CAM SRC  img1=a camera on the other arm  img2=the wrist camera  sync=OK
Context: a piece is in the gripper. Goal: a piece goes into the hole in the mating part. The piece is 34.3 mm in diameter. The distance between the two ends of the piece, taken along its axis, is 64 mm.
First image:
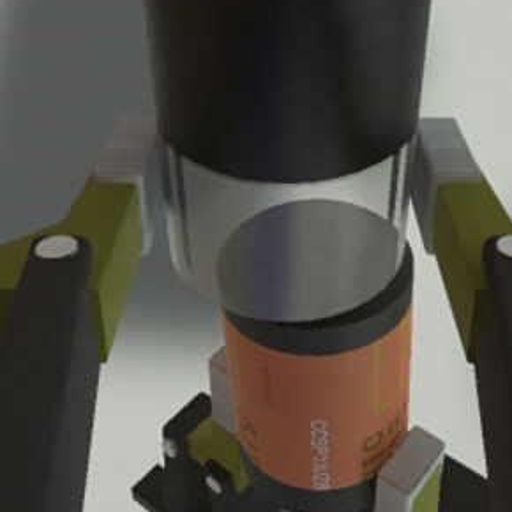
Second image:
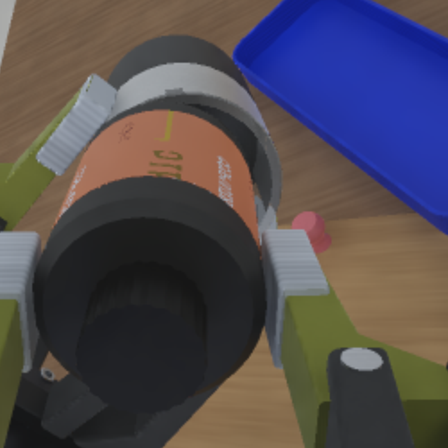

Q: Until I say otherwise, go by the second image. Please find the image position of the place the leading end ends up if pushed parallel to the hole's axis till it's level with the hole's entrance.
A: (165, 179)

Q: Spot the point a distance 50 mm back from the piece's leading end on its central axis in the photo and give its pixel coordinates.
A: (148, 307)

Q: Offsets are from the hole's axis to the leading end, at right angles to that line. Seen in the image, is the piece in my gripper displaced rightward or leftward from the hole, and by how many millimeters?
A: Leftward, 4.0 mm

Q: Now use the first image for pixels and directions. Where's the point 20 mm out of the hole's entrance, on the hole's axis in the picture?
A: (287, 319)

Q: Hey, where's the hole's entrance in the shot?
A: (287, 236)

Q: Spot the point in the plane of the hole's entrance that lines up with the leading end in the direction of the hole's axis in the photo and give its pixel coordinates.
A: (314, 240)

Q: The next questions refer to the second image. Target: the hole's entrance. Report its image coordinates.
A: (185, 188)

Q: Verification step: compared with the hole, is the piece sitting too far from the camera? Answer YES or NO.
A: NO

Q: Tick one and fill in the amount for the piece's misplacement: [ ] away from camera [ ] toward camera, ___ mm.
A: Toward camera, 2.5 mm

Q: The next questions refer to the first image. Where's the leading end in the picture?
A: (314, 249)

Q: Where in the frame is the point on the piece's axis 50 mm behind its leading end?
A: (322, 440)

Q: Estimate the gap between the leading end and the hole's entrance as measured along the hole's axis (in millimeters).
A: 2.1 mm

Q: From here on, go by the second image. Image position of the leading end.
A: (165, 182)

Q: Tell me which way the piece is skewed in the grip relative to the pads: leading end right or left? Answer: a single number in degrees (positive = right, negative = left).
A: 4

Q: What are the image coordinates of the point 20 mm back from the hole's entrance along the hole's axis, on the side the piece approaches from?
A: (190, 229)

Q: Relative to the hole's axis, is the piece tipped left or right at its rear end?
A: left

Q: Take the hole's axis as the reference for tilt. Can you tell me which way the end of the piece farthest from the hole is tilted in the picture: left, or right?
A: Left
